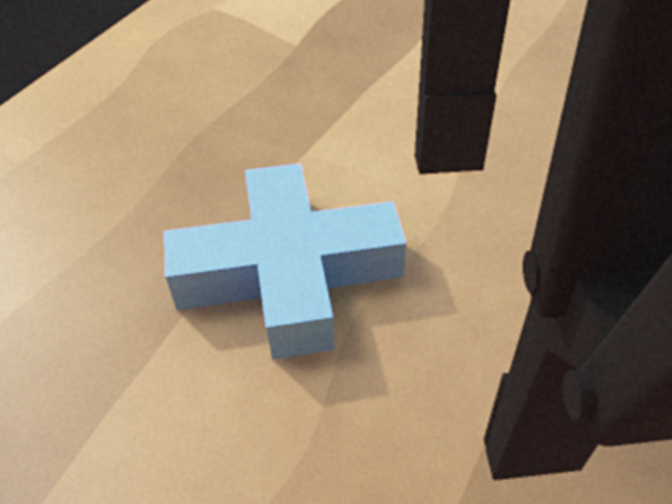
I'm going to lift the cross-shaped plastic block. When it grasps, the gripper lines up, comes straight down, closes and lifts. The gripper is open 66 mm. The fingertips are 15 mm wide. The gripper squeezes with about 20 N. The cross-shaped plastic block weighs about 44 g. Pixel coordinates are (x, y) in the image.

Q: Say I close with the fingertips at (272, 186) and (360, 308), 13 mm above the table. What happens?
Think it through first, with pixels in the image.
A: Way in: a finger hits the cross-shaped plastic block at (252, 183).
Answer: A finger hits the cross-shaped plastic block on the way in.
